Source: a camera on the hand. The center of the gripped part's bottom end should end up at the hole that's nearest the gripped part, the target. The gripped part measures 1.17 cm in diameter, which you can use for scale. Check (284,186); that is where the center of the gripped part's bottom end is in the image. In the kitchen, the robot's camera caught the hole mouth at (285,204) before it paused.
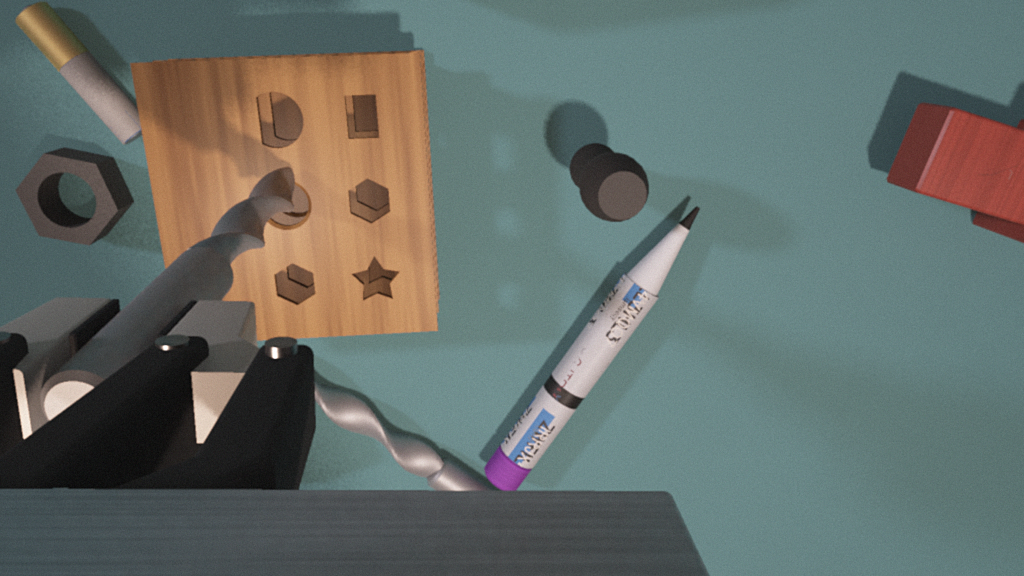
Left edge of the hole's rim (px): (262,205)
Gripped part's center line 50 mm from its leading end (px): (230,245)
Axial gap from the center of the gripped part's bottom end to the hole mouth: 2.5 mm
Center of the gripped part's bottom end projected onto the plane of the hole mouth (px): (286,184)

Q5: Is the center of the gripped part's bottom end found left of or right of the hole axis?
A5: Right

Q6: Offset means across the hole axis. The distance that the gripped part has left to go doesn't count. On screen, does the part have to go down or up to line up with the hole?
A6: Down

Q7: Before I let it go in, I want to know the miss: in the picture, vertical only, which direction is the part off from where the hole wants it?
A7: Up

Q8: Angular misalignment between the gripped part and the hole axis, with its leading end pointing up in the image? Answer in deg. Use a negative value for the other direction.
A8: 5

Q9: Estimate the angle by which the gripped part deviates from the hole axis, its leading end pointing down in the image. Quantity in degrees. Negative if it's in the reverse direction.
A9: -5

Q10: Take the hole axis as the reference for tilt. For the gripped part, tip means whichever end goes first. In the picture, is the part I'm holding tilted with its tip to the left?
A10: No

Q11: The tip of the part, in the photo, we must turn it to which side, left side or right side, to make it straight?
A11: left
